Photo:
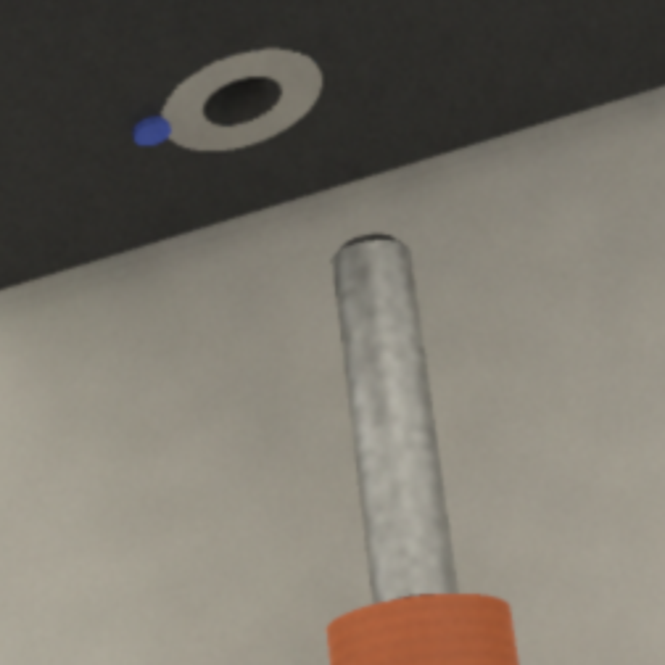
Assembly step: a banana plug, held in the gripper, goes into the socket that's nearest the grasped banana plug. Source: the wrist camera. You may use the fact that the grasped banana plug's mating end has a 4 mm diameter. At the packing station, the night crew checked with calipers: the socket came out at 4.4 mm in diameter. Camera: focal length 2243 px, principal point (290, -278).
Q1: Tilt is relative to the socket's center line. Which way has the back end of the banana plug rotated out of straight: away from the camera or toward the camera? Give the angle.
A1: Away from the camera, 6°

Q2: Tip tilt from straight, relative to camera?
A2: 6° toward the camera.

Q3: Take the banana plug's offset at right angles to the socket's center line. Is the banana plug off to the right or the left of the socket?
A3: It's off to the right.

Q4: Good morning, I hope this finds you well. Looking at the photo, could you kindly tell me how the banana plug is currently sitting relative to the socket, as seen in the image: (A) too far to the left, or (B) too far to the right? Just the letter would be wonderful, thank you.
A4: B

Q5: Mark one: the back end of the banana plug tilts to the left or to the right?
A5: left
